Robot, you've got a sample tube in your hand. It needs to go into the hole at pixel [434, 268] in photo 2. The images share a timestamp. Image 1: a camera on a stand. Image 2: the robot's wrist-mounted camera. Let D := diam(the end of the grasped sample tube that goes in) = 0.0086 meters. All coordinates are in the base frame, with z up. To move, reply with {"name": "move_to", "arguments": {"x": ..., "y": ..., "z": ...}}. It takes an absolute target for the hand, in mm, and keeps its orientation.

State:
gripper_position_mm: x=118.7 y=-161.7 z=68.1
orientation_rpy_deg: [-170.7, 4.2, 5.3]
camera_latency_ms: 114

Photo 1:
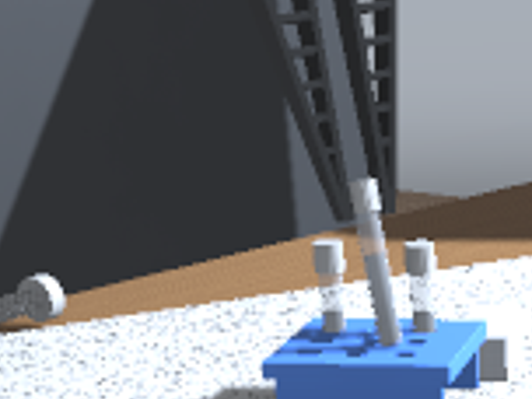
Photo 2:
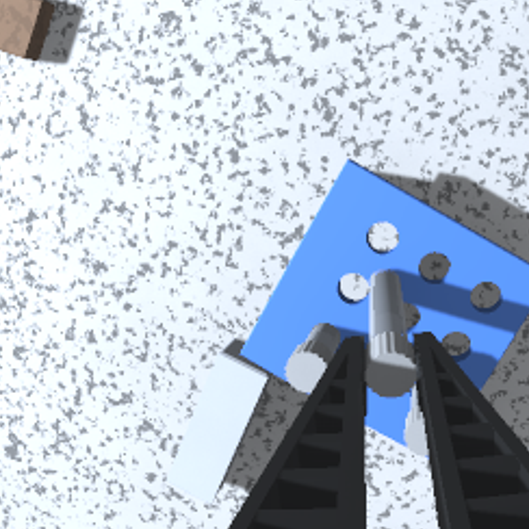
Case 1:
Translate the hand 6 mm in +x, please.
{"name": "move_to", "arguments": {"x": 124.7, "y": -161.7, "z": 68.1}}
